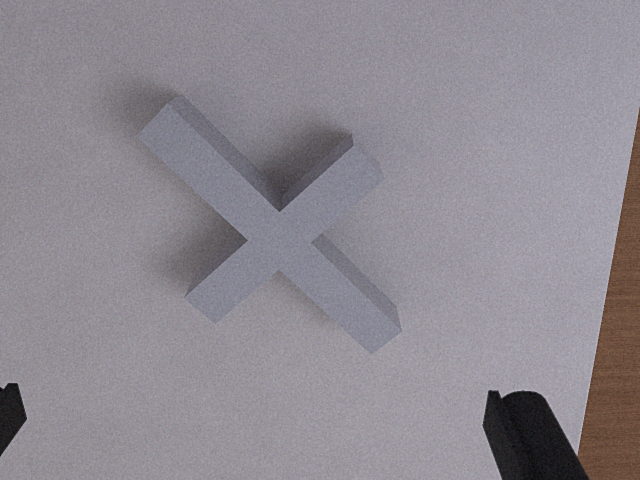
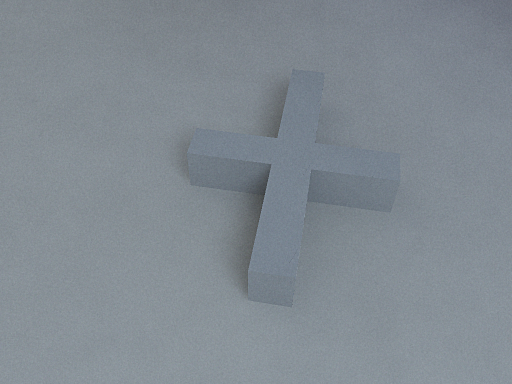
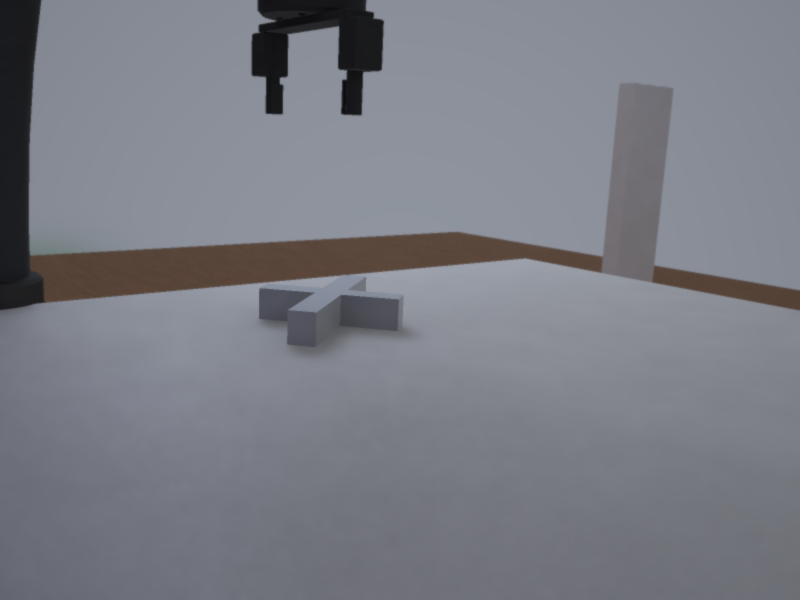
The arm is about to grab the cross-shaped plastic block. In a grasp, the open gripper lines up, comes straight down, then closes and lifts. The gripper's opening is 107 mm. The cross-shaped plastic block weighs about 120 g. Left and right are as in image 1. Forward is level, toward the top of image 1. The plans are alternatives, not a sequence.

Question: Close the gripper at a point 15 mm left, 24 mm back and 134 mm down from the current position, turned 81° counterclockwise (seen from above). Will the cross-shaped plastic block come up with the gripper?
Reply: No.

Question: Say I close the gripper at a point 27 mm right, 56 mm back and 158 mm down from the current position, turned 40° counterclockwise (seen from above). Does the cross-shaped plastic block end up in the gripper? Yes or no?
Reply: Yes

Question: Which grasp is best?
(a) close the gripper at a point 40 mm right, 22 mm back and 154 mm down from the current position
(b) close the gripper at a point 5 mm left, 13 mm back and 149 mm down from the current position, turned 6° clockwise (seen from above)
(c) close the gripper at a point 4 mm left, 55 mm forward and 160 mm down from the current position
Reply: (b)

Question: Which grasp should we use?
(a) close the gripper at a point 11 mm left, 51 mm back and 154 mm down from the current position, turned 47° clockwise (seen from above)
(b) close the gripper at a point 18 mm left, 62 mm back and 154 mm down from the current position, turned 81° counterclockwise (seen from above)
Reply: (a)
